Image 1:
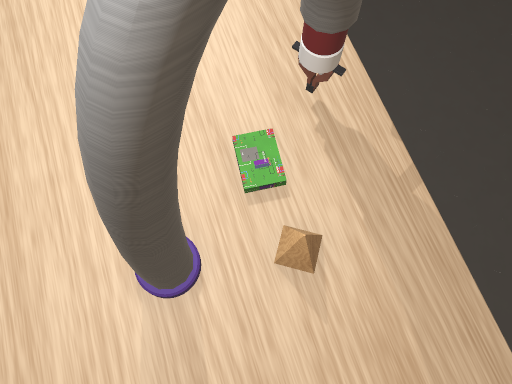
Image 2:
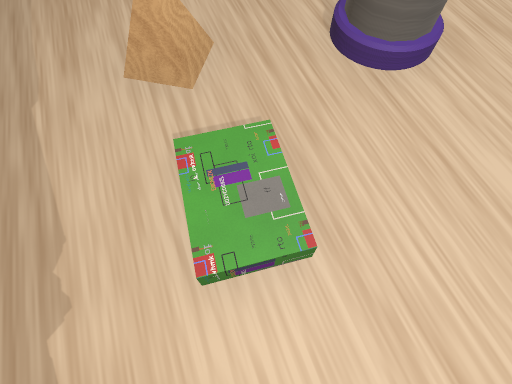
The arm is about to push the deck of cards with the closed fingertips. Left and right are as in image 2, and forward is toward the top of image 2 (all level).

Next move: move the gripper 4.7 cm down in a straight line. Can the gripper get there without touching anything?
No
